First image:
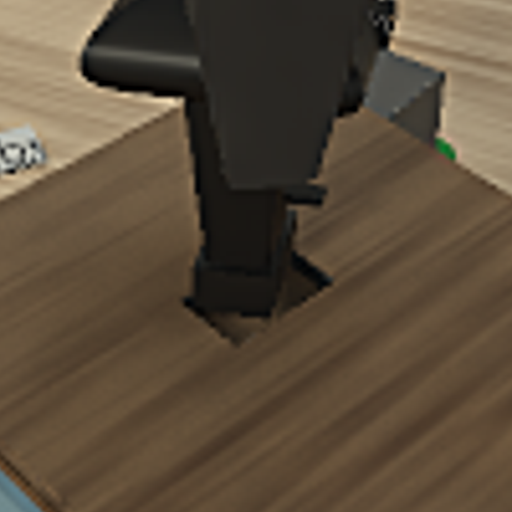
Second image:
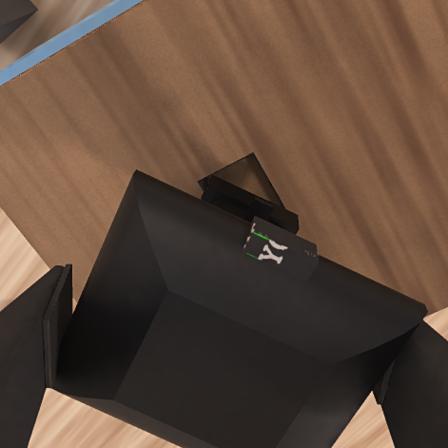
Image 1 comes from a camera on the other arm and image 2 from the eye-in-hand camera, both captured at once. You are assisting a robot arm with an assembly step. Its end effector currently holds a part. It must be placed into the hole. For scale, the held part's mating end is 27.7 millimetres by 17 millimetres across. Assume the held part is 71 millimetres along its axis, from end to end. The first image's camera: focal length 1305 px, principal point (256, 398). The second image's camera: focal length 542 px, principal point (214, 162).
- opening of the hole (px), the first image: (258, 290)
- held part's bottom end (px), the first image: (245, 279)
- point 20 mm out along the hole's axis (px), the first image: (257, 220)
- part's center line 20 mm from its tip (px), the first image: (247, 200)
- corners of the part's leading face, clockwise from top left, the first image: (221, 242), (292, 252), (270, 320), (194, 309)
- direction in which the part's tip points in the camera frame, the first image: [-0.03, 0.77, 0.64]
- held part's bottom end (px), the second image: (242, 216)
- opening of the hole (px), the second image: (248, 206)
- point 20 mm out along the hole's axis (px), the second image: (254, 240)
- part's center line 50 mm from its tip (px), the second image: (228, 313)
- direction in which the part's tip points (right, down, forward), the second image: [0.11, -0.31, 0.94]
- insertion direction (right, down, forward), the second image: [-0.02, -0.38, 0.92]
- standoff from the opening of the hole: 2.2 mm
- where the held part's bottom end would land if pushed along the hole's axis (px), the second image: (242, 213)
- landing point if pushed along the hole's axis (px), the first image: (245, 287)
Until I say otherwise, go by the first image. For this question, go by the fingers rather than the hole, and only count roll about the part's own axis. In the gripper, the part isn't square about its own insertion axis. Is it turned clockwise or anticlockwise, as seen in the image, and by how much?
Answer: clockwise, 20°
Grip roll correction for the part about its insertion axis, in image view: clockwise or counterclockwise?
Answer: counterclockwise
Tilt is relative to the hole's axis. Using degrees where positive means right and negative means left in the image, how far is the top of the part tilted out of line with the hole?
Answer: 2°
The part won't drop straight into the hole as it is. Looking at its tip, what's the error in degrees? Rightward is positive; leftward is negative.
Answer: -2°
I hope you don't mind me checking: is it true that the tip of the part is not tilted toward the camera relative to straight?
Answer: No
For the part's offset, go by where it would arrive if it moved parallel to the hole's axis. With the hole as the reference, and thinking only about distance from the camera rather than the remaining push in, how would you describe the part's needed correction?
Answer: Closer to the camera
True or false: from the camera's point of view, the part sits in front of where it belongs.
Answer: False
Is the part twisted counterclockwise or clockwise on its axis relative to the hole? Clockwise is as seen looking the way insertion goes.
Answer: counterclockwise
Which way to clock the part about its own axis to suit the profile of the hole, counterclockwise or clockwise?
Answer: clockwise
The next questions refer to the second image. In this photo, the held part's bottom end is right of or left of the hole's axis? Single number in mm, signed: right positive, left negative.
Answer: -2.2
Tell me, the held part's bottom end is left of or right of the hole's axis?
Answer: left
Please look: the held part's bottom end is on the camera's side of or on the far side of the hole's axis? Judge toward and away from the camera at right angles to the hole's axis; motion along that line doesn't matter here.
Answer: far side
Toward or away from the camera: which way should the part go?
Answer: Toward the camera
